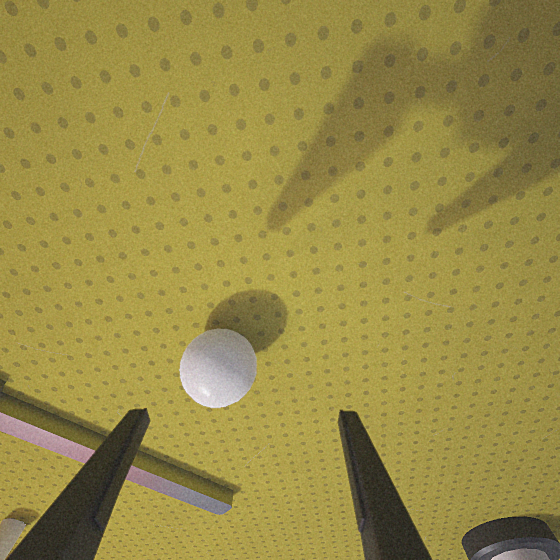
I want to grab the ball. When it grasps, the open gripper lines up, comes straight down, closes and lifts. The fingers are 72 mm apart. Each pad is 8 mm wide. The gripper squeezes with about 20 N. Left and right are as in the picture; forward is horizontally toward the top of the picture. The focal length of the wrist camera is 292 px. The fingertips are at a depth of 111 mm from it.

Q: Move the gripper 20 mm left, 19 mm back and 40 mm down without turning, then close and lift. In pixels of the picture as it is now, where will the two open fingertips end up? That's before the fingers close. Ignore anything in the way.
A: (149, 371) and (284, 373)

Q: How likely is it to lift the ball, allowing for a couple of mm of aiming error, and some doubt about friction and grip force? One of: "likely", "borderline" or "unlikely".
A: borderline
